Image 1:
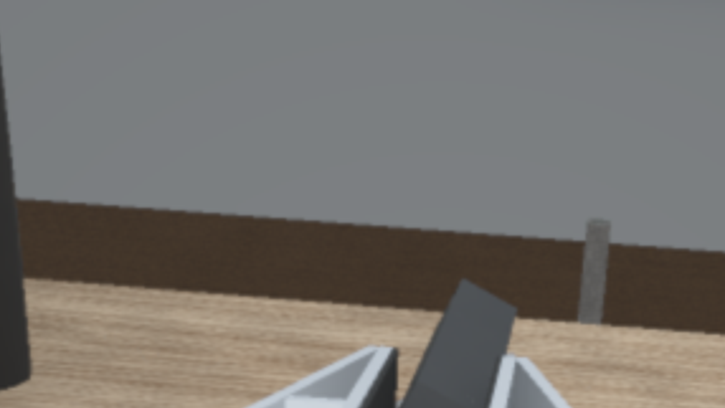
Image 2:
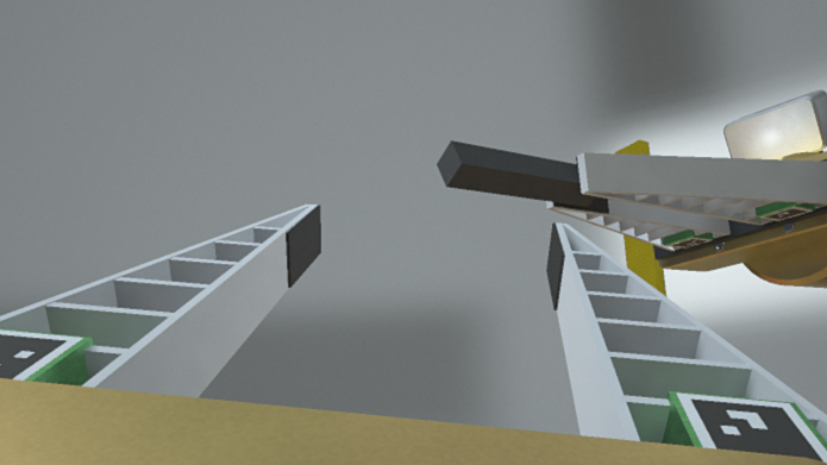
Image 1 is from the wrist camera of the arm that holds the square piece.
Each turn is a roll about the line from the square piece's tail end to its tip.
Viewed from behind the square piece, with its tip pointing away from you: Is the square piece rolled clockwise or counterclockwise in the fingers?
clockwise

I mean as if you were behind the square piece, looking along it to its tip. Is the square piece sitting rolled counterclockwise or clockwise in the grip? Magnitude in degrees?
clockwise, 25.3°
